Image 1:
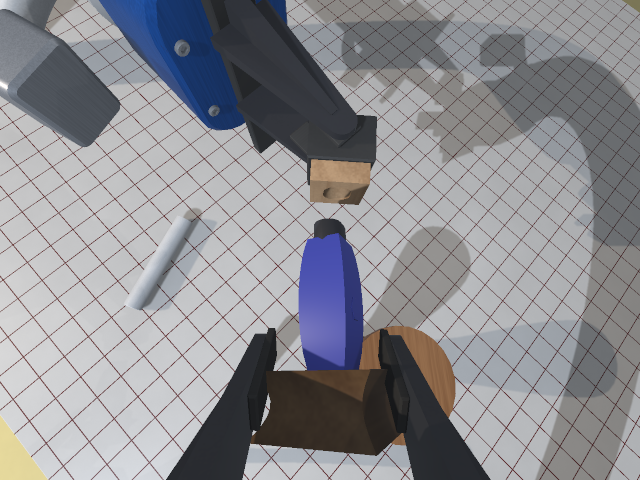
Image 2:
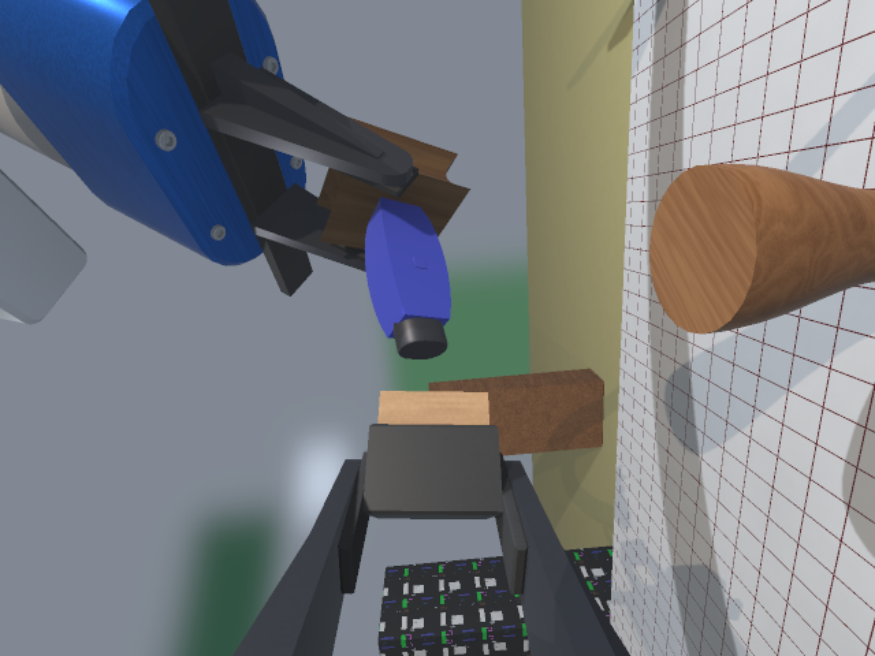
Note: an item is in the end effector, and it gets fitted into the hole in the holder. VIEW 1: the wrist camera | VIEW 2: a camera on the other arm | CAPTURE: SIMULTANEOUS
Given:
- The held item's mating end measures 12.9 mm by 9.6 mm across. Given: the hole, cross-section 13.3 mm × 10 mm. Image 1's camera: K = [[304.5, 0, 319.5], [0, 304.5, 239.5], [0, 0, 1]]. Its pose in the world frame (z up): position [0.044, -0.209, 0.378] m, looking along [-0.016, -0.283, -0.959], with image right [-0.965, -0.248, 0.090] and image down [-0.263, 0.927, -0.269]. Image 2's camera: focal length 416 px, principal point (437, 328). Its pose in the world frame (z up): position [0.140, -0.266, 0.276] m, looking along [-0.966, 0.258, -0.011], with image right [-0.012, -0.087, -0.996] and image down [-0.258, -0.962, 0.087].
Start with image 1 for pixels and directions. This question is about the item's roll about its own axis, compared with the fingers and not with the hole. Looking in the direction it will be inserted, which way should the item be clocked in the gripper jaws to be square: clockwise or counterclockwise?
Clockwise
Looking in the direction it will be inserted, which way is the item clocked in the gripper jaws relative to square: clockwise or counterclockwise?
Counterclockwise
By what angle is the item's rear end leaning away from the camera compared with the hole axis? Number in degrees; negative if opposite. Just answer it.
-12
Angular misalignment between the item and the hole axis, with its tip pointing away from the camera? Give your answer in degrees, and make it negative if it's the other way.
12
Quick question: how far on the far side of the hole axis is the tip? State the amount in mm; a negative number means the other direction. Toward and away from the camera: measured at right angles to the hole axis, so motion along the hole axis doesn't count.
-3
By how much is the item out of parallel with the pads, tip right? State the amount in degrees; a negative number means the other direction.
-2
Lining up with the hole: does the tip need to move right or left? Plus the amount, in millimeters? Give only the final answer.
right, 2 mm
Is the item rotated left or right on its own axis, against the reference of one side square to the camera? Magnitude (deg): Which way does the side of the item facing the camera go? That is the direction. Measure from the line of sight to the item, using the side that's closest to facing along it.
left, 23°
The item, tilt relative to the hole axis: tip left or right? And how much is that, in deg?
left, 4°
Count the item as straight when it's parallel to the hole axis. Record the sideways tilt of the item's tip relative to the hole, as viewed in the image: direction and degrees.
Left, 4°
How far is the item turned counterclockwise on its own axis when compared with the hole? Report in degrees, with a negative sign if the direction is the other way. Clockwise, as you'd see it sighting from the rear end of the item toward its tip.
27
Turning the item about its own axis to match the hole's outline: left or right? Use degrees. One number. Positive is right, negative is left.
27
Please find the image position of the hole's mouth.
(336, 193)
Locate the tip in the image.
(329, 226)
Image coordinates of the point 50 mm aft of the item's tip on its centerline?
(334, 386)
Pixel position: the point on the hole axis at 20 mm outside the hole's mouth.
(334, 248)
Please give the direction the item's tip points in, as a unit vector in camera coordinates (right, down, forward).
[-0.01, -0.92, 0.39]
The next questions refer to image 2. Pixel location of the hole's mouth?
(433, 404)
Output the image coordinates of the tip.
(423, 350)
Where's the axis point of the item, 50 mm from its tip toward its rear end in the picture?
(391, 205)
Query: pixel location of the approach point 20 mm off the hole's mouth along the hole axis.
(434, 328)
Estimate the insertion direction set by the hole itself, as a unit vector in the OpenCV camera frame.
[-0.01, 0.89, -0.45]
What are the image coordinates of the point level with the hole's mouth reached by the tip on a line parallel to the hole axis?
(422, 401)
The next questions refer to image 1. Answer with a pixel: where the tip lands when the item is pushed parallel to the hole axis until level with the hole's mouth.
(331, 190)
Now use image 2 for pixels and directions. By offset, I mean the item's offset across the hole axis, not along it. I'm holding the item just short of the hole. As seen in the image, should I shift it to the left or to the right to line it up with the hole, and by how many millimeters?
To the right, 3 mm
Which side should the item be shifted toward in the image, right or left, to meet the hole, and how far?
Right, 3 mm
